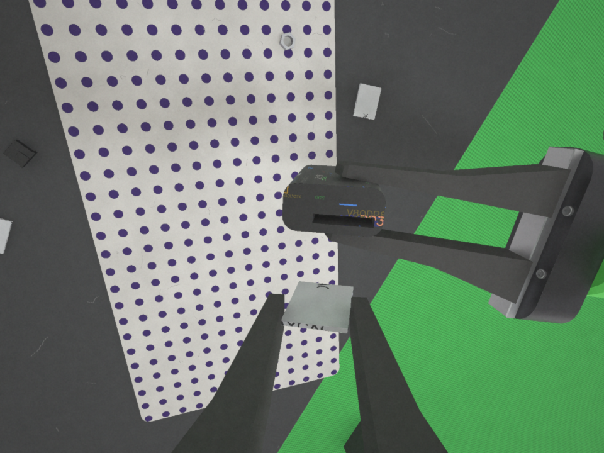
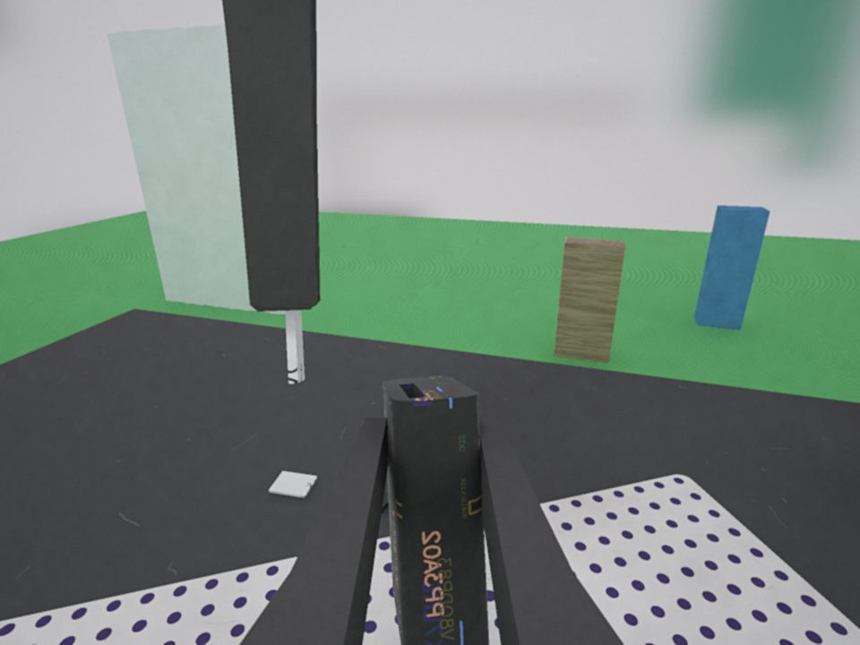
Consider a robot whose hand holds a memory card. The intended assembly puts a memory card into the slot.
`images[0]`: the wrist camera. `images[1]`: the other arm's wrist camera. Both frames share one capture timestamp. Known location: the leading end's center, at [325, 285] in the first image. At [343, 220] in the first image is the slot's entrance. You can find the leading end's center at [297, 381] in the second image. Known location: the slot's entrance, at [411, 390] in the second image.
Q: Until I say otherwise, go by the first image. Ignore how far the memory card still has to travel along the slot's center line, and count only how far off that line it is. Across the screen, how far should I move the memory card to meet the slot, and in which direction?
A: 5.5 mm to the right

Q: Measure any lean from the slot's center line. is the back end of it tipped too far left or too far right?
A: left

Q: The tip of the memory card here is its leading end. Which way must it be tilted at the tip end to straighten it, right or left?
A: left

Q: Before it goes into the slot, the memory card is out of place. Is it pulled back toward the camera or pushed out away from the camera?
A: Pushed out

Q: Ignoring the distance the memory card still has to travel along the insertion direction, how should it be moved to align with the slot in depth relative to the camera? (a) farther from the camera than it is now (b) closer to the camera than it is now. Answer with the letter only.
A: b

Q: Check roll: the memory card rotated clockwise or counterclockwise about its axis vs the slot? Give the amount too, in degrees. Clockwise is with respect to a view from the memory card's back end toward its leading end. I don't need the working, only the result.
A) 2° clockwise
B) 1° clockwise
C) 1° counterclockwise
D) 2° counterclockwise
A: D

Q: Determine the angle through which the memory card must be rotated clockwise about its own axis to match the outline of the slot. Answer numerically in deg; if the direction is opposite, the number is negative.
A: 2

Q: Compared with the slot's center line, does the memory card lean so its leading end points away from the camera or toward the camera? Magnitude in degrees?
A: 1° toward

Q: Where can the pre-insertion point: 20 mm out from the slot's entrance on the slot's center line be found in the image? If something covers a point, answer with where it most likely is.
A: [343, 235]

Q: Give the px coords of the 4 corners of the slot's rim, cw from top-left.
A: [312, 213], [375, 218], [374, 228], [312, 223]

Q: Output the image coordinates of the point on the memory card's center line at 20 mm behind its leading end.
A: [318, 309]

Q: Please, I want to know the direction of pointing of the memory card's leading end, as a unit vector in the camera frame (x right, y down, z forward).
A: [0.19, -0.29, 0.94]

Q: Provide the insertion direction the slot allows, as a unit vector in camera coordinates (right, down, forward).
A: [0.11, -0.28, 0.95]

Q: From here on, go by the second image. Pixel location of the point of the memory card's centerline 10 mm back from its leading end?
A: [295, 343]

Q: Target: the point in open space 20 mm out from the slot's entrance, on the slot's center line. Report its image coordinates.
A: [408, 313]

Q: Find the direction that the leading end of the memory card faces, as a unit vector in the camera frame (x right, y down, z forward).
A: [0.07, 0.99, -0.08]

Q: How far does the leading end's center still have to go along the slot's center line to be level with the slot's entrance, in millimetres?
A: 3.5 mm

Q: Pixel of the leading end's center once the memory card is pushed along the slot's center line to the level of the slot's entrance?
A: [298, 395]

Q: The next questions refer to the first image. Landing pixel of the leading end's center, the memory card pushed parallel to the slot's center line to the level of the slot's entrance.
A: [326, 282]
